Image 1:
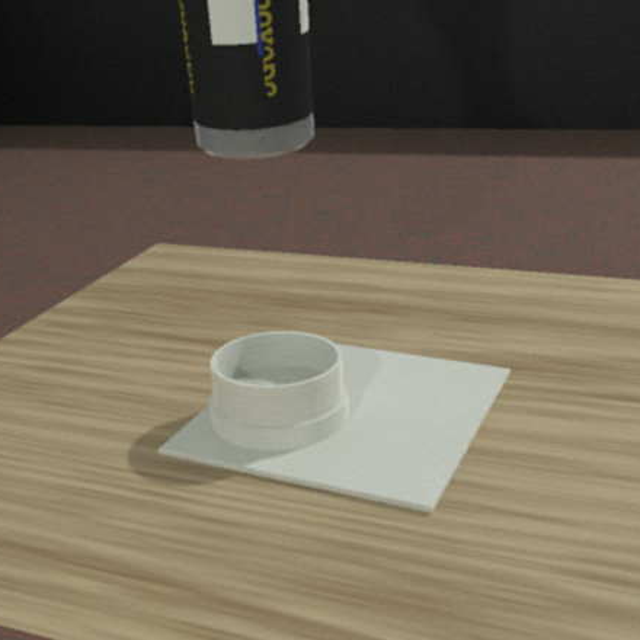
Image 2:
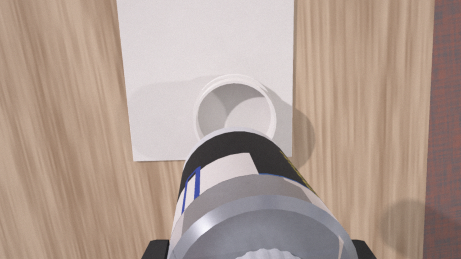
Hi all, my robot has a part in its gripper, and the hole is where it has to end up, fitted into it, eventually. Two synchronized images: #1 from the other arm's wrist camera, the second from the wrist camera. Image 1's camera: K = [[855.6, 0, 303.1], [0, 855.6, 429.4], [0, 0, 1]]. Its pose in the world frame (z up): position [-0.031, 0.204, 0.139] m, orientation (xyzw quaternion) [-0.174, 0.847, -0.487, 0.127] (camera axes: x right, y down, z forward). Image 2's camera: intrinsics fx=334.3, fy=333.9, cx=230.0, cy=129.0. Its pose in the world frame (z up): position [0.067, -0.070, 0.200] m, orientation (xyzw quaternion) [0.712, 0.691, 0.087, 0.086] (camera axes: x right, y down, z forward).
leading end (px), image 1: [256, 143]
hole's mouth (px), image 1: [276, 357]
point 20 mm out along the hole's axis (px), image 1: [273, 309]
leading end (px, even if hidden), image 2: [235, 176]
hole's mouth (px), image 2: [234, 122]
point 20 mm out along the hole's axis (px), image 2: [235, 130]
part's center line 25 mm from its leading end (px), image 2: [242, 204]
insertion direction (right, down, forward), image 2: [-0.01, -0.24, 0.97]
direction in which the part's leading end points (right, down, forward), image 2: [-0.08, -0.22, 0.97]
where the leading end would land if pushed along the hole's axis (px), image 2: [232, 127]
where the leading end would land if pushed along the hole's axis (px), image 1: [270, 355]

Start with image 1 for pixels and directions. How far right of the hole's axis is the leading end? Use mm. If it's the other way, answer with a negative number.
-2.0

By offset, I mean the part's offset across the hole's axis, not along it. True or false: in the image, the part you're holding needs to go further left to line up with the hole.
False

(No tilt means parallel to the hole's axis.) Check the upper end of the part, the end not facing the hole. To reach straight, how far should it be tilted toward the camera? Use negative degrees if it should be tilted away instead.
-4°

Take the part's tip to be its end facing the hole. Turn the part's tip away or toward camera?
toward

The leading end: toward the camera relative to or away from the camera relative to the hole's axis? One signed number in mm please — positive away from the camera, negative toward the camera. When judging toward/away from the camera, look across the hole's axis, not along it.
+2.7

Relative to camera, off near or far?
Far

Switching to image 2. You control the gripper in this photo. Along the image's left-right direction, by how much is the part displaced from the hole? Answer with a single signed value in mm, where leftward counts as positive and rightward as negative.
+1.3 mm

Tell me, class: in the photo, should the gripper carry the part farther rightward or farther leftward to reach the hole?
It should carry it farther rightward.
